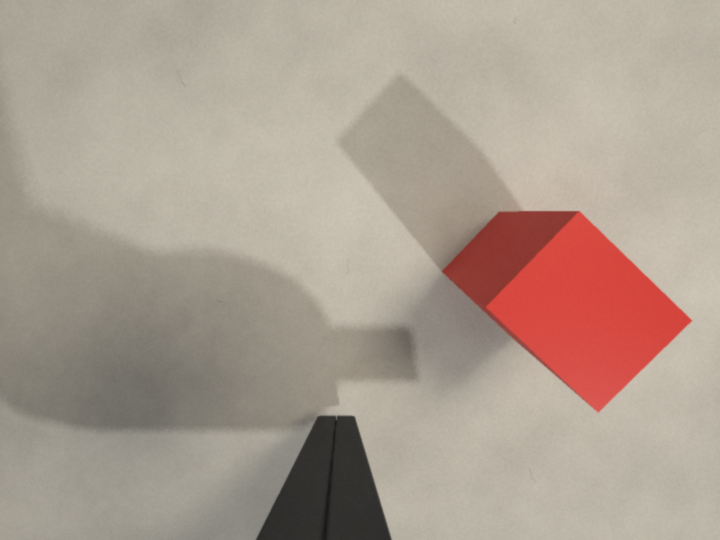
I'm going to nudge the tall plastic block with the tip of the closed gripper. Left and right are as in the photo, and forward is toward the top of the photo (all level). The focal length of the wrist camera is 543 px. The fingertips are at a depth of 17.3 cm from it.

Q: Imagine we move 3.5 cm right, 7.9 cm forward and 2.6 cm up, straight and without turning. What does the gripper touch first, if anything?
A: The tall plastic block

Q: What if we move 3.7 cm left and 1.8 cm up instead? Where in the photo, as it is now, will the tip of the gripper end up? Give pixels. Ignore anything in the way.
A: (205, 445)

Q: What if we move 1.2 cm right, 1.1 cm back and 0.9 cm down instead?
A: (374, 442)
